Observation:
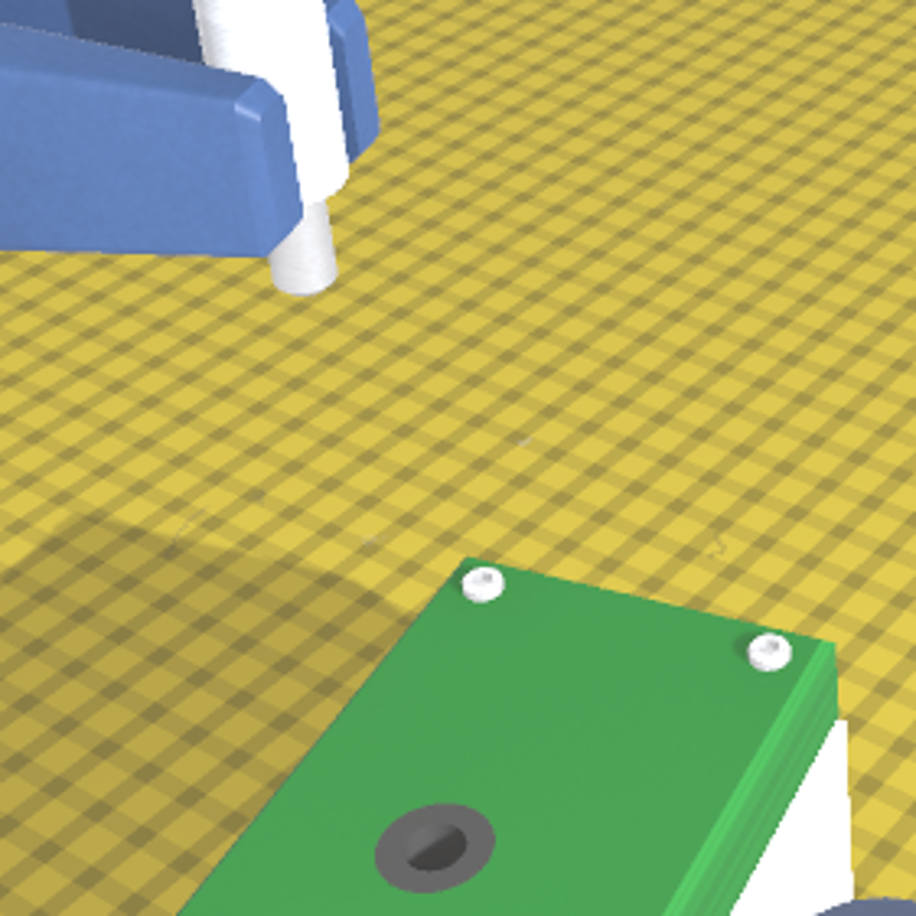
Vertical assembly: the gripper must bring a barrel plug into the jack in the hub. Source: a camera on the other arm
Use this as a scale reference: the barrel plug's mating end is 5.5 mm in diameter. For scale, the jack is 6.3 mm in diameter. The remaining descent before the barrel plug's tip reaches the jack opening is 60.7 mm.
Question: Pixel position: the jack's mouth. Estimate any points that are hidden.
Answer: [435, 847]
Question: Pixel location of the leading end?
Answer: [306, 283]
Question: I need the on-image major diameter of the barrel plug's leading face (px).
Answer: 45
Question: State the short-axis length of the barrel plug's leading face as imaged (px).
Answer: 24
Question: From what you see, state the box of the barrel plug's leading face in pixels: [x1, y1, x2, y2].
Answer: [284, 271, 328, 296]
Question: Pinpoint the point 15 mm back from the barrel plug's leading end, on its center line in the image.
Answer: [281, 136]
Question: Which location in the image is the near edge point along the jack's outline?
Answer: [439, 870]
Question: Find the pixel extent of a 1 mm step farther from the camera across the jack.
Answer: 7.4
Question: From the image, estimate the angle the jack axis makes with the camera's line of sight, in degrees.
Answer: 44.7
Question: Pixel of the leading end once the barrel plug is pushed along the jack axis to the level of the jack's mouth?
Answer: [401, 784]
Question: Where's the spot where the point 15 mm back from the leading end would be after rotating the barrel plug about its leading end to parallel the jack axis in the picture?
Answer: [278, 133]
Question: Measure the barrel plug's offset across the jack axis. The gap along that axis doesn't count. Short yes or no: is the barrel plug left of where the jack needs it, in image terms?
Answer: Yes
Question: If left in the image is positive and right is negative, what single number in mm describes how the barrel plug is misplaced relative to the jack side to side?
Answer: +2.1 mm
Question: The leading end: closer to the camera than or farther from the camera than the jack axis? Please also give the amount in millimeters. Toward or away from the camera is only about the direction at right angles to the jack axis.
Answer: 9.7 mm farther
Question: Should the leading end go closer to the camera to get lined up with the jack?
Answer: Yes
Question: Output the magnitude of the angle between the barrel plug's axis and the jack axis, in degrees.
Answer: 2.2
